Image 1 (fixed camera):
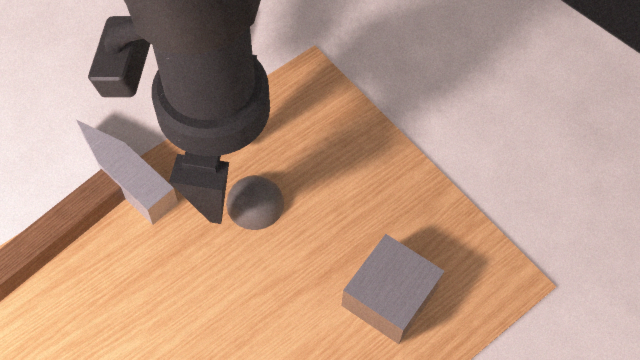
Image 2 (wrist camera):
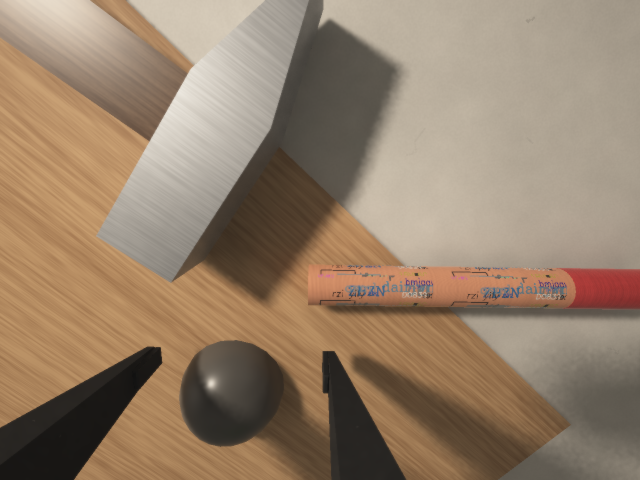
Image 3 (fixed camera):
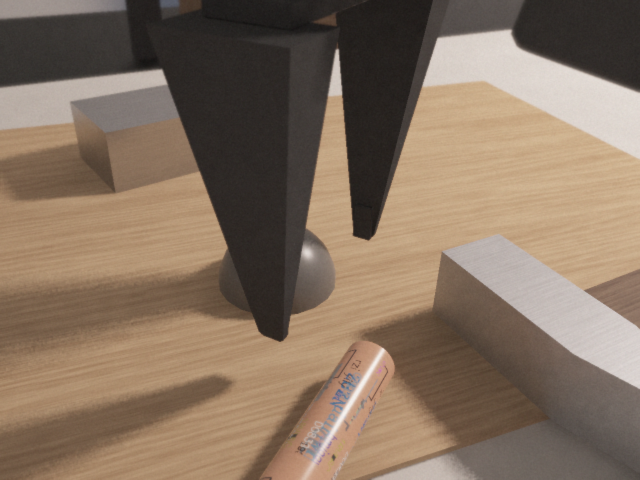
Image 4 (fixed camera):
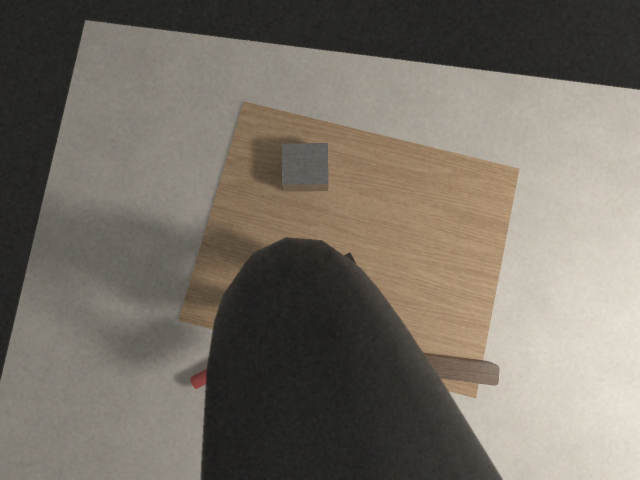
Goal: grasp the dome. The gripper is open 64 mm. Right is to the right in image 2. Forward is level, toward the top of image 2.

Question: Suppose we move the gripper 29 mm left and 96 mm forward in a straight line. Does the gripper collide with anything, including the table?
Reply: Yes.
